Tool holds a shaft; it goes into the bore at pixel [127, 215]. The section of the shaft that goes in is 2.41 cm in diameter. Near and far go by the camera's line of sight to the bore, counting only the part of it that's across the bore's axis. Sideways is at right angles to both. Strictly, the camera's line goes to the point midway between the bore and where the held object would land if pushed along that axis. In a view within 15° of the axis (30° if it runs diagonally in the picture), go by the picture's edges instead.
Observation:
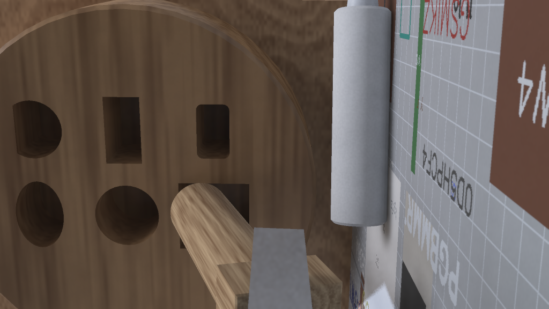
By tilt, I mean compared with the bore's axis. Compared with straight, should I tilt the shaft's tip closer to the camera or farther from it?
Closer to the camera.

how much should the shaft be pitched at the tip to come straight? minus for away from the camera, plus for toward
+10°

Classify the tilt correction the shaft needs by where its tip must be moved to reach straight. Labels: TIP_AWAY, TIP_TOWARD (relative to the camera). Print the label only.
TIP_TOWARD

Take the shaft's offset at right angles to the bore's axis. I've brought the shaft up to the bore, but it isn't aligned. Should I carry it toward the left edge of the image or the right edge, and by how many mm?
The left edge, 27 mm

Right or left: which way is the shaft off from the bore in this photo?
It's off to the right.

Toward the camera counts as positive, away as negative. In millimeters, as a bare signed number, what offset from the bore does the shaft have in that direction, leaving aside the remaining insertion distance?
16

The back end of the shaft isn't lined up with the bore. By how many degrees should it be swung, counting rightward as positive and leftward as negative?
-16°

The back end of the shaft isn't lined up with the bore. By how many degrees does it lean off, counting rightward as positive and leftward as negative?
+16°
